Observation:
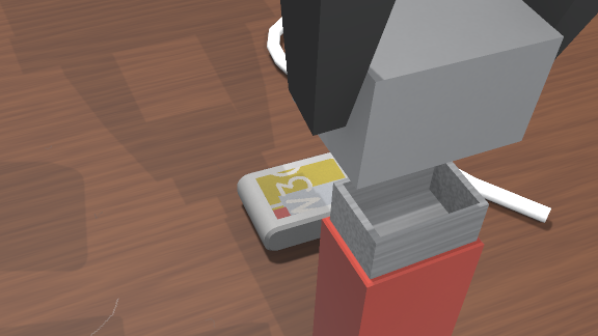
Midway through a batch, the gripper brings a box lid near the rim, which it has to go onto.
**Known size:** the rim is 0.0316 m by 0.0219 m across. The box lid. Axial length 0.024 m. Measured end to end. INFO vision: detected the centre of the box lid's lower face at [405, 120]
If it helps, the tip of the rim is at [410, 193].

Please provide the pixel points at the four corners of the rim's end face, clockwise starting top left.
[333, 182], [441, 148], [489, 204], [376, 243]

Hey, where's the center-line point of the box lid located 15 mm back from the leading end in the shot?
[420, 56]

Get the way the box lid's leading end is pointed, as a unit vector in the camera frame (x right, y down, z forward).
[-0.08, 0.61, 0.79]

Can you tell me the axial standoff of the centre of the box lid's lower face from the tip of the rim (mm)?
30.3 mm

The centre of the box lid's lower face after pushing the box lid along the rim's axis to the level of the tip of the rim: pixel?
[386, 223]

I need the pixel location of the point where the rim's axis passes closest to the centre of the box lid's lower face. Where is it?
[432, 90]

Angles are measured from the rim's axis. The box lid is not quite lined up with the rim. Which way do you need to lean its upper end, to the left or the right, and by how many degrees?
To the left, 2°

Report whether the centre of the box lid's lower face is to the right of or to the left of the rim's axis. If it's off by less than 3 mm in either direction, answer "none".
left

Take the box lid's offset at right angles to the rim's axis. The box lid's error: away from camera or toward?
Toward the camera.

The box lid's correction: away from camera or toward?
Away from the camera.

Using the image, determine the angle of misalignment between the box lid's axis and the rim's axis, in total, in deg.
2 deg
